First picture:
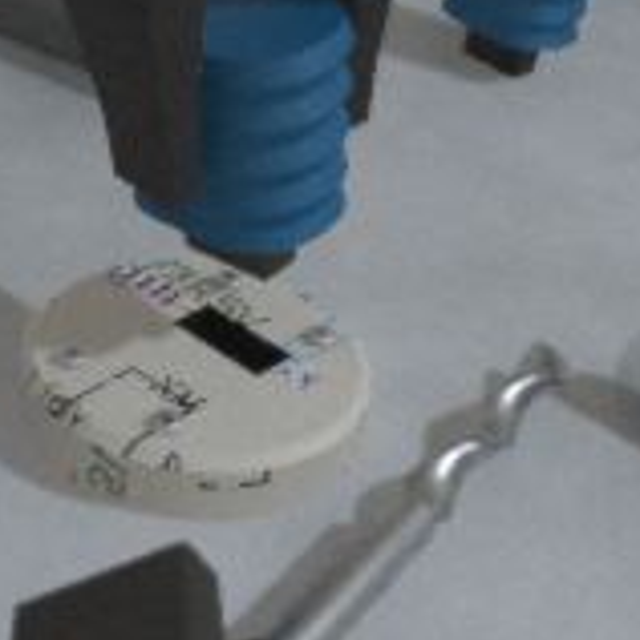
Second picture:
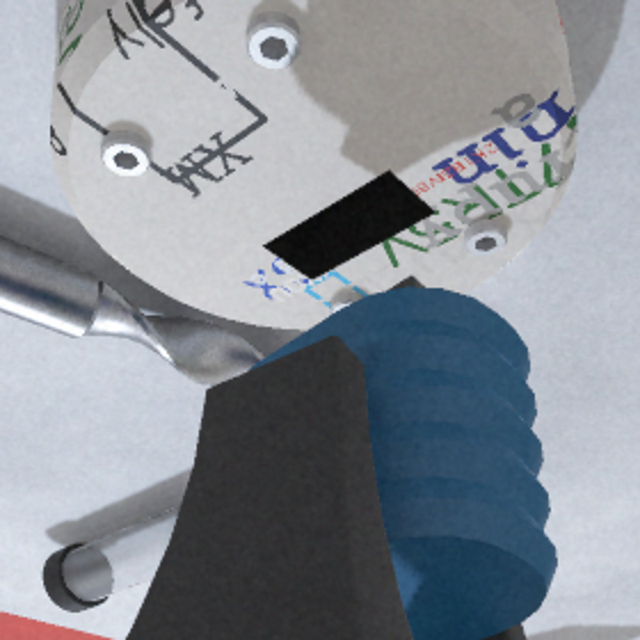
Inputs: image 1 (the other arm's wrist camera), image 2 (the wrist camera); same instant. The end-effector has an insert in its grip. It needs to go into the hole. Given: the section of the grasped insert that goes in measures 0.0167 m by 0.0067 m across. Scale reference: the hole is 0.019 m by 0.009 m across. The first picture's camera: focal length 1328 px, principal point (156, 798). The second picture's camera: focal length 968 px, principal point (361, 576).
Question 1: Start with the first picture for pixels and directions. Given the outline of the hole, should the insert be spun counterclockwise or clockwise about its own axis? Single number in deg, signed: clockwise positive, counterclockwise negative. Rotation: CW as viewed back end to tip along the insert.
2

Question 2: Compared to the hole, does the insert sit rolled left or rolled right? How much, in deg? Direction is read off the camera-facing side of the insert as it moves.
2° right

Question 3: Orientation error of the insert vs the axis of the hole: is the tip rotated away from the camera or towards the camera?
away

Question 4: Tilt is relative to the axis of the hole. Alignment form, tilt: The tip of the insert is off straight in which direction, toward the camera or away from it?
The tip is off straight by 3° away from the camera.

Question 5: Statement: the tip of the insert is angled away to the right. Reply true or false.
true

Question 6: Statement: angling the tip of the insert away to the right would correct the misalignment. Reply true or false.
false

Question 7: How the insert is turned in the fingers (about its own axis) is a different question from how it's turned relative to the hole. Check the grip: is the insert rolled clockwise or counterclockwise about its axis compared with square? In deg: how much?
11° counterclockwise

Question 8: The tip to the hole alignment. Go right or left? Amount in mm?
0.8 mm right

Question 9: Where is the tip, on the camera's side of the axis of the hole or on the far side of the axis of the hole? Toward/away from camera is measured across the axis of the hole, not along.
far side

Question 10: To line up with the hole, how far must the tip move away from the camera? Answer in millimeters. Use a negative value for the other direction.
-2.3
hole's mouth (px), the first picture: (232, 339)
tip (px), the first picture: (239, 255)
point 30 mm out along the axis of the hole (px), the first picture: (259, 157)
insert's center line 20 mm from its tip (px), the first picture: (236, 127)
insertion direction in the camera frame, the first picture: [-0.08, 0.61, 0.79]
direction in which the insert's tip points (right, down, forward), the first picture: [0.07, 0.59, 0.81]
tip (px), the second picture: (373, 325)
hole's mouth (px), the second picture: (347, 229)
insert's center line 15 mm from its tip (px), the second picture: (378, 435)
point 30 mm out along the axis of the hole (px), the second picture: (357, 463)
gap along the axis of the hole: 13.3 mm
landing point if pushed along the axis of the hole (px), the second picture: (368, 227)
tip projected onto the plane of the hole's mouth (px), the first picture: (228, 330)
